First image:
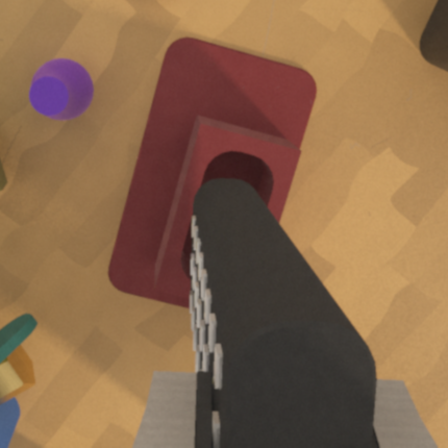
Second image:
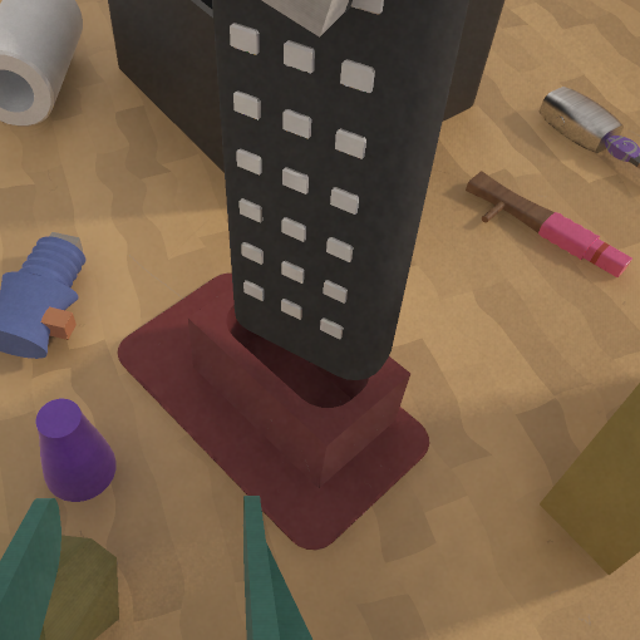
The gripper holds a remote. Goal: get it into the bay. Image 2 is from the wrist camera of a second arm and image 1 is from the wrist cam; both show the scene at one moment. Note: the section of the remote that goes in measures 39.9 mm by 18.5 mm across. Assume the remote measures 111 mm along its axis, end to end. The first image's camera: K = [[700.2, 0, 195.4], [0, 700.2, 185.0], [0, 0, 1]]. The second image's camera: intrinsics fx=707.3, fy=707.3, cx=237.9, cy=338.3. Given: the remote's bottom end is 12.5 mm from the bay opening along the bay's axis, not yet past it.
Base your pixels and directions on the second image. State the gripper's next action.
Roll the remote 14° clockwise, as seen from its tail end. Move the remote 3.4 mm left and 3.5 mm away from the camera. Then push it straight in.

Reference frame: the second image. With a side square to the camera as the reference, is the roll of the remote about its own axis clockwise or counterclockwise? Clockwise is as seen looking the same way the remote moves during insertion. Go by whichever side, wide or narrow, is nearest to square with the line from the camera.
Clockwise
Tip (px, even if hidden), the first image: (224, 248)
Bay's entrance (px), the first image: (226, 221)
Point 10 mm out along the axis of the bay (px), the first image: (230, 230)
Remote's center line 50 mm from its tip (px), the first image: (244, 309)
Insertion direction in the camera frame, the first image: [-0.05, -0.20, 0.98]
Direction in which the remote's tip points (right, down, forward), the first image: [-0.04, -0.17, 0.99]
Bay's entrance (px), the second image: (296, 344)
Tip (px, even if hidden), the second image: (311, 327)
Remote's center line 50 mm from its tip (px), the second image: (321, 164)
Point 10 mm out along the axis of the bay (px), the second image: (298, 321)
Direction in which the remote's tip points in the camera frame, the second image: [0.04, 0.60, 0.80]
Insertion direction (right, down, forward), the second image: [0.01, 0.59, 0.81]
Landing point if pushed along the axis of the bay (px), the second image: (307, 356)
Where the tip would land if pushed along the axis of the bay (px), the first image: (220, 236)
